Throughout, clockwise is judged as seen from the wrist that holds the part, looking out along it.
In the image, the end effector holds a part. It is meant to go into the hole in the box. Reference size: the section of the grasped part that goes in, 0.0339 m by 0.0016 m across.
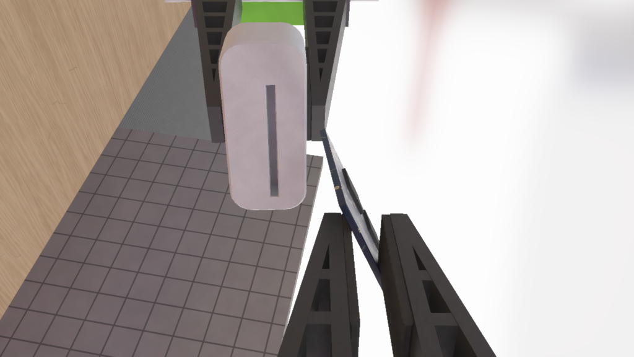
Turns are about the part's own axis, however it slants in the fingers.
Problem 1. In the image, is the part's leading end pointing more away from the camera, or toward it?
Away
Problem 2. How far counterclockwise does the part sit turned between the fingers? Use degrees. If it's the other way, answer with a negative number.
24
